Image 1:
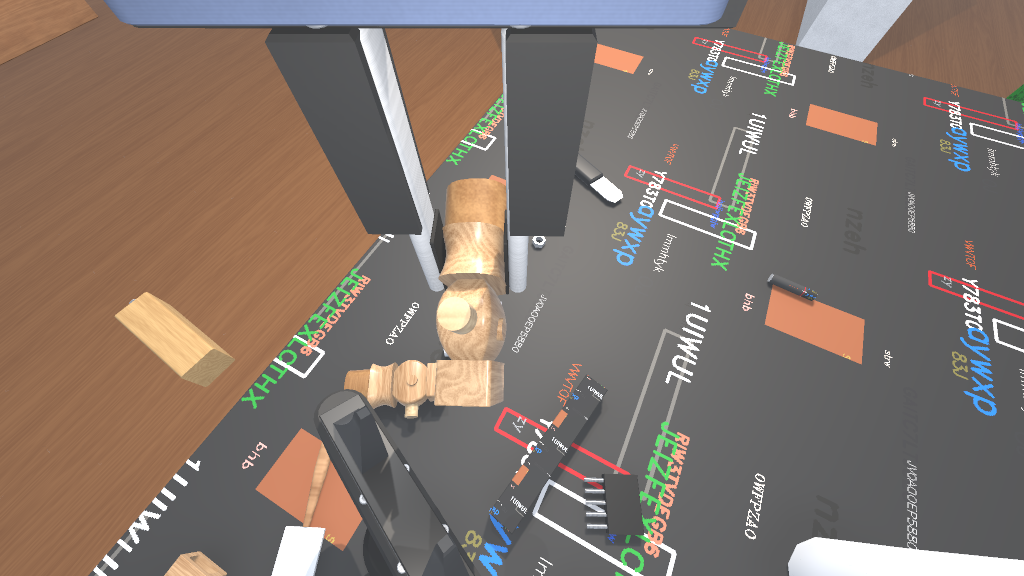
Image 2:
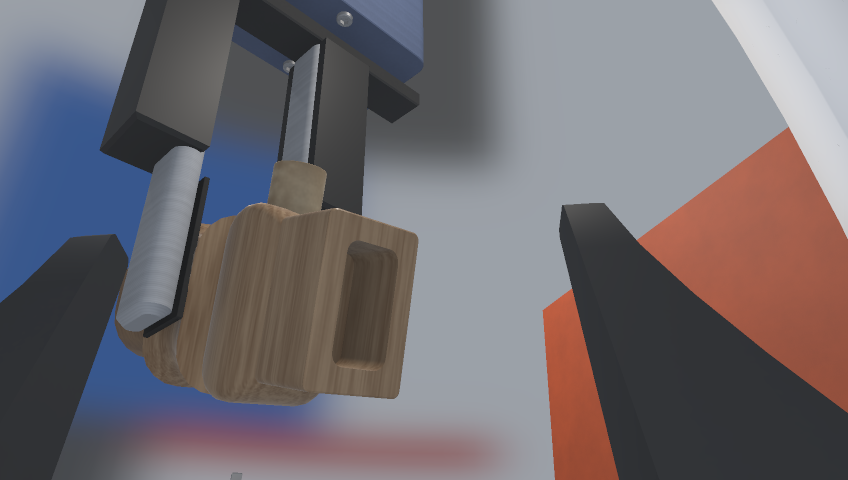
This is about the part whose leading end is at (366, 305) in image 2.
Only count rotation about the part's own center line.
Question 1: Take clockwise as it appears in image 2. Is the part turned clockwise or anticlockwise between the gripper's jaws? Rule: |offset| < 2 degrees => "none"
Anticlockwise
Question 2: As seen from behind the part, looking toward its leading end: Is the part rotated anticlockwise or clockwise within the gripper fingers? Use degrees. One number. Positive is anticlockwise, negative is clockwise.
-7
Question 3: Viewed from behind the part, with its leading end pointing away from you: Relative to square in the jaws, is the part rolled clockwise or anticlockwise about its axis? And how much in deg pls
Clockwise, 7 degrees
